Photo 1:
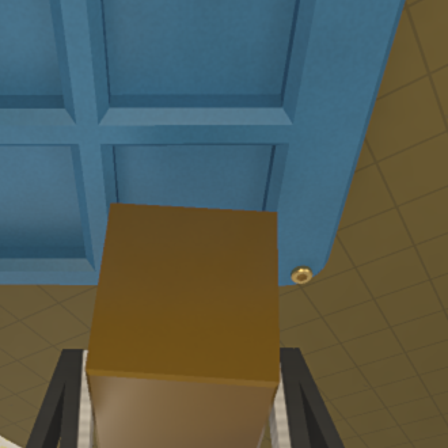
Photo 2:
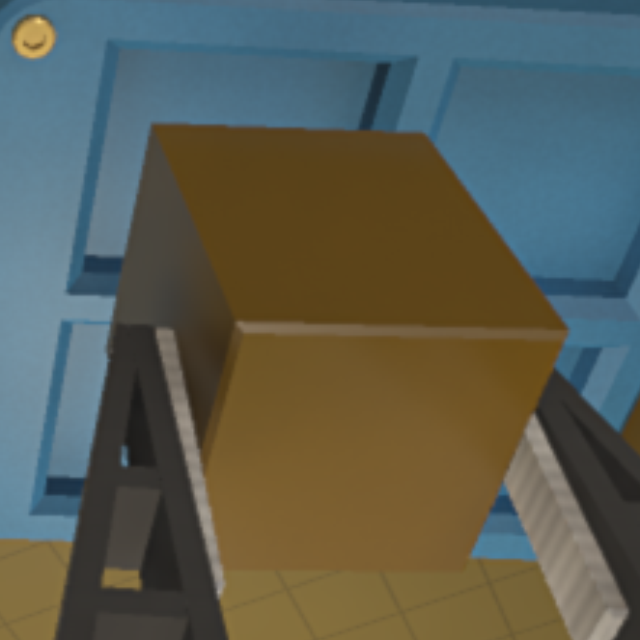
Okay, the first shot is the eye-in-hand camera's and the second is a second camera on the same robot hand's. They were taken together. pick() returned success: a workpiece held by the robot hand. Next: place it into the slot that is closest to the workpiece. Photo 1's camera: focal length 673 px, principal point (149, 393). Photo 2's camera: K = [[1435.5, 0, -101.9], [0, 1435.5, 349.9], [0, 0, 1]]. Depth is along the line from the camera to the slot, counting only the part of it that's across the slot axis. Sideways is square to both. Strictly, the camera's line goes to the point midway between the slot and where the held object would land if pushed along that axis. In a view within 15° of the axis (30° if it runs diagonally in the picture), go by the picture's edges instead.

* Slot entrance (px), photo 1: (191, 214)
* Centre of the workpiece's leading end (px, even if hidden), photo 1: (189, 260)
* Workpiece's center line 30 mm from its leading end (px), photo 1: (180, 394)
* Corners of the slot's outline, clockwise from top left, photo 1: (111, 152), (276, 152), (257, 266), (121, 265)
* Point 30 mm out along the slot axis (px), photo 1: (193, 333)
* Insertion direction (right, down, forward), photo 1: [0.02, -0.85, 0.52]
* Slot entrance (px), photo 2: (231, 182)
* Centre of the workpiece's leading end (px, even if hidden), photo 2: (256, 243)
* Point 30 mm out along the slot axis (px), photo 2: (286, 342)
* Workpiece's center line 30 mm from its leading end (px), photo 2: (340, 420)
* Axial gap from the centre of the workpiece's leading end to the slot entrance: 12.5 mm
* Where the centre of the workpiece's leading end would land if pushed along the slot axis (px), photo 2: (235, 182)
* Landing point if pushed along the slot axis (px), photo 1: (189, 214)
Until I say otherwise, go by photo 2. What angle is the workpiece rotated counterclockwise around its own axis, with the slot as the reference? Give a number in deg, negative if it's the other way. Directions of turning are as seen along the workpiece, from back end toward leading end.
-1
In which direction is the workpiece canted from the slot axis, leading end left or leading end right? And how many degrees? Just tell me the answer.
Left, 4°
